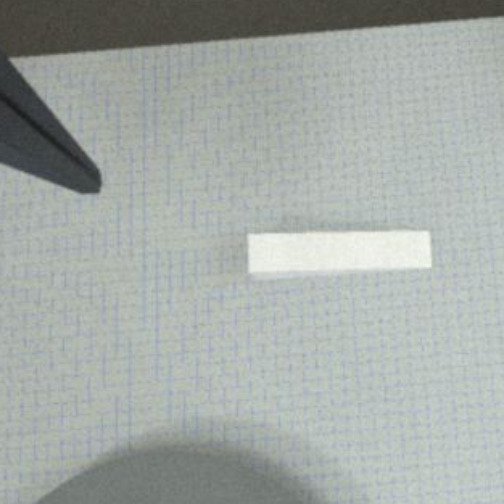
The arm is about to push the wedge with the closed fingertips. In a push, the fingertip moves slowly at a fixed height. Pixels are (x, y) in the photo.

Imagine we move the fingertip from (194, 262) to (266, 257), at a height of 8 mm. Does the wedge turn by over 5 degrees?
No
